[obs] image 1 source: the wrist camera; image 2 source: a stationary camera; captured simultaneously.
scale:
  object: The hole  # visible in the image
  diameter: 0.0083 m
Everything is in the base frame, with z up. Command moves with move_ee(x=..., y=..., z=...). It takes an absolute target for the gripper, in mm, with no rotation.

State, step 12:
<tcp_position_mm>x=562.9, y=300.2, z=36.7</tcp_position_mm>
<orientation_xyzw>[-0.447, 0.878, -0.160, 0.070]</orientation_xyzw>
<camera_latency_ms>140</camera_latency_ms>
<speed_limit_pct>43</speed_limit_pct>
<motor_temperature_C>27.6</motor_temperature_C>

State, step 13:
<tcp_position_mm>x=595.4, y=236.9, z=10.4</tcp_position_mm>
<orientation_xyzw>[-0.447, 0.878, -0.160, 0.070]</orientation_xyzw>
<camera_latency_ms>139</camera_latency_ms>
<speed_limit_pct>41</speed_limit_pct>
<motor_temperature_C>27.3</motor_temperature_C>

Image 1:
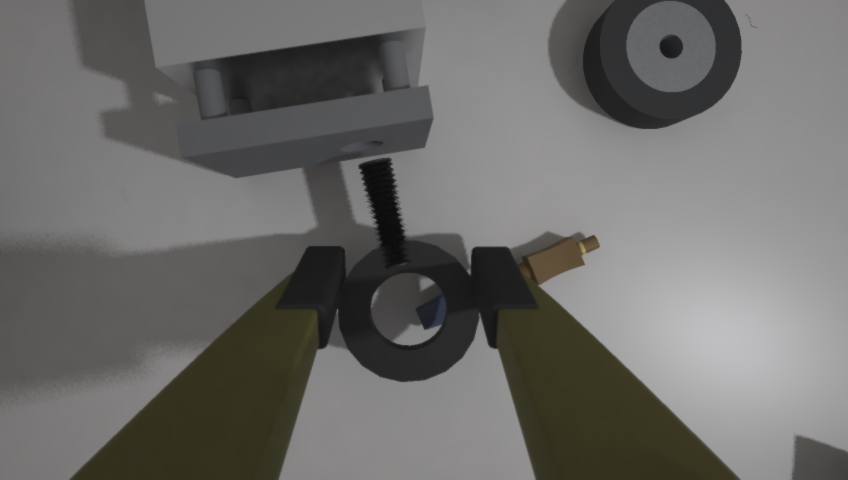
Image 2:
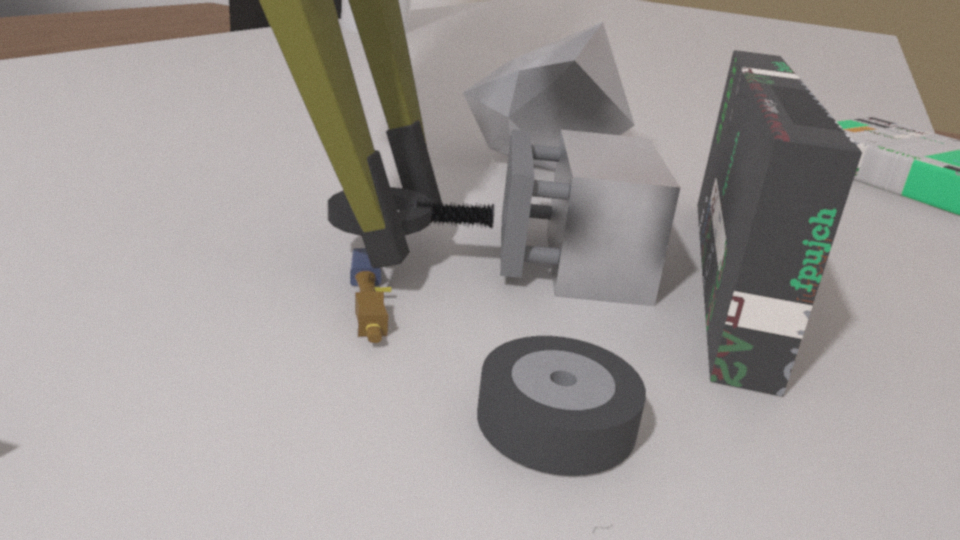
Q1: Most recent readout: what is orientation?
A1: [-0.447, 0.878, -0.160, 0.070]
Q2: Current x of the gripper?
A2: 595.4 mm
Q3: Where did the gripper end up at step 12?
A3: x=562.9, y=300.2, z=36.7
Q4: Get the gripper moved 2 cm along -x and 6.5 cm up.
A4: move_ee(x=575.4, y=236.9, z=75.4)
